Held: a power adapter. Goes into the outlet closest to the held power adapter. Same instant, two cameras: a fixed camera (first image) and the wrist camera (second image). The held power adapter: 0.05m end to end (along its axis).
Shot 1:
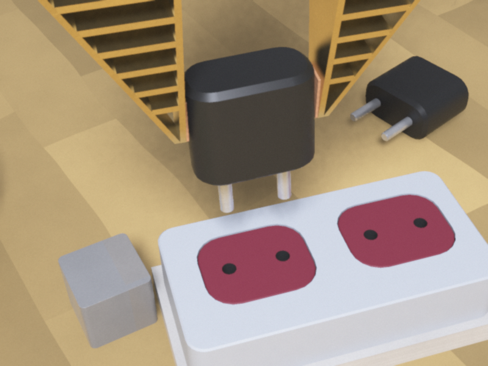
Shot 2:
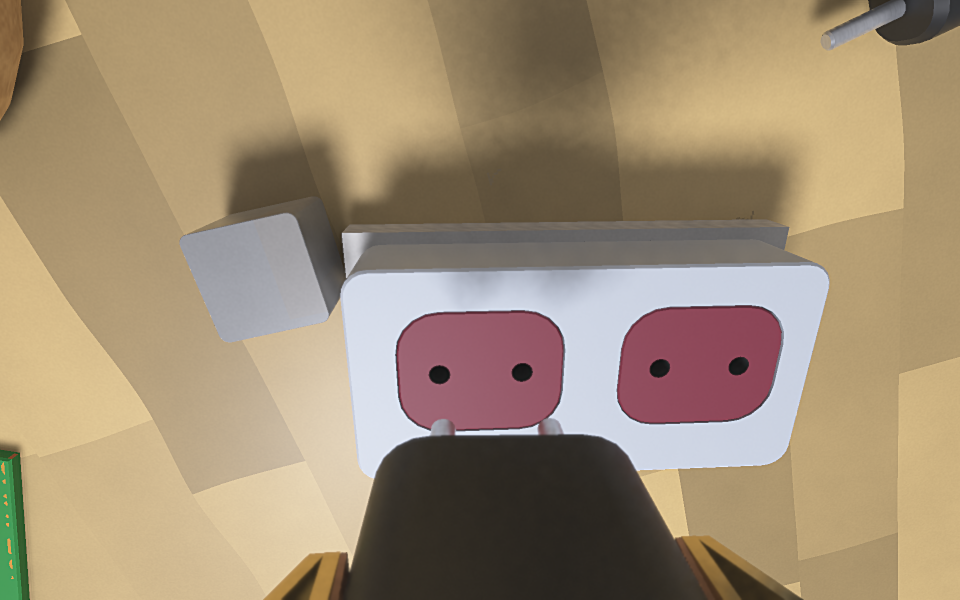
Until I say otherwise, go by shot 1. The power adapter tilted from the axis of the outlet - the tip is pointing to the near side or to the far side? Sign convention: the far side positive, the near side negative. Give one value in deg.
-3
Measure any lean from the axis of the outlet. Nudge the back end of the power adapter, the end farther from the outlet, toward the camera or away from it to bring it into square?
Toward the camera
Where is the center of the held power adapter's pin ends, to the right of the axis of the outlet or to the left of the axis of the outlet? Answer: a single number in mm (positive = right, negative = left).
0.4
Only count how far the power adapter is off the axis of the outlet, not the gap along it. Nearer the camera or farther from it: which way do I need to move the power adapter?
Nearer the camera.
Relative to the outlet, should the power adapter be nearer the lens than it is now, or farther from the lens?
Nearer
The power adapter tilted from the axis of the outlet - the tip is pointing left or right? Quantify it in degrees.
2 degrees right
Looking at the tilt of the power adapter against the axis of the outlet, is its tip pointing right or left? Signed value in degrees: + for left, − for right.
-2
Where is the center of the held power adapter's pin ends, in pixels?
(256, 202)
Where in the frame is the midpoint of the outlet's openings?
(256, 262)
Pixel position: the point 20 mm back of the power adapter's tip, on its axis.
(252, 153)
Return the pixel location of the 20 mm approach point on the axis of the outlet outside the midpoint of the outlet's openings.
(255, 221)
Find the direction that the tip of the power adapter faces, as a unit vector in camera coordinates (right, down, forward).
[0.06, 0.76, 0.64]
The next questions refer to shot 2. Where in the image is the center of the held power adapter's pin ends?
(496, 427)
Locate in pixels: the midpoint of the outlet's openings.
(481, 373)
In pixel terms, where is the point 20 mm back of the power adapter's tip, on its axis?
(506, 502)
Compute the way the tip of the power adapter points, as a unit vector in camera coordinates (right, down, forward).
[-0.04, -0.29, 0.96]
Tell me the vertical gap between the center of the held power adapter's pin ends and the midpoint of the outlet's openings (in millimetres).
25.5
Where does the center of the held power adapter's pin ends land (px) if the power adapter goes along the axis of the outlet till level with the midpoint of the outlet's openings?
(486, 362)
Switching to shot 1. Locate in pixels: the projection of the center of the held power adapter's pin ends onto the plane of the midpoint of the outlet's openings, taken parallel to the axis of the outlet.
(257, 255)
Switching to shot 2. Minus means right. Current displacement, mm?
-1.6 mm
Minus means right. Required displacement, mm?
1.6 mm
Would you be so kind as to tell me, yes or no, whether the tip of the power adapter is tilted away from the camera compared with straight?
Yes
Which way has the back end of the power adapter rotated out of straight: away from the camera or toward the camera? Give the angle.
Toward the camera, 4°
